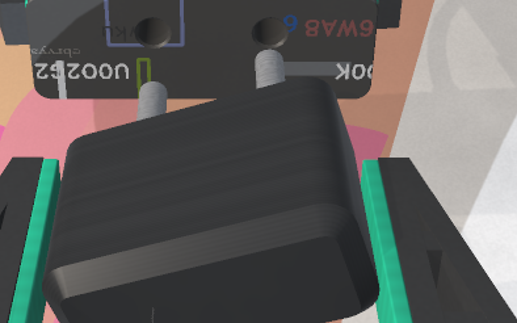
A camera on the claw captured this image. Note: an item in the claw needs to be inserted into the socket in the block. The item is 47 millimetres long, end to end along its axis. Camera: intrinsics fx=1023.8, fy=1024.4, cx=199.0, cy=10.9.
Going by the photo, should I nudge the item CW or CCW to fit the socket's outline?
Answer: Nudge it 18° CW.

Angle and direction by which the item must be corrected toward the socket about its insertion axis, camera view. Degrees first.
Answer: 18° clockwise

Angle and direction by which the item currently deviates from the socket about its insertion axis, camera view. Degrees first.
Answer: 18° counterclockwise

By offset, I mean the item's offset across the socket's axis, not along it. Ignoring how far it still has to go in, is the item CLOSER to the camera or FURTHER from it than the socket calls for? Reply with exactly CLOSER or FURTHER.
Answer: FURTHER

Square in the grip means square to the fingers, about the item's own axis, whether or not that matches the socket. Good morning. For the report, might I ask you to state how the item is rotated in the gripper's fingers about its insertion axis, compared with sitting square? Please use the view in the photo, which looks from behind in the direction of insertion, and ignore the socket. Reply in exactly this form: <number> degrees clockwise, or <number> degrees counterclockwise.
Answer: 18 degrees counterclockwise

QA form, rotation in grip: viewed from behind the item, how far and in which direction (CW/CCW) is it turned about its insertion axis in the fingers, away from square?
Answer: 18° CCW

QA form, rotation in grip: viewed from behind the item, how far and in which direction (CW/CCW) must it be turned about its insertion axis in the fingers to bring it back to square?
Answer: 18° CW
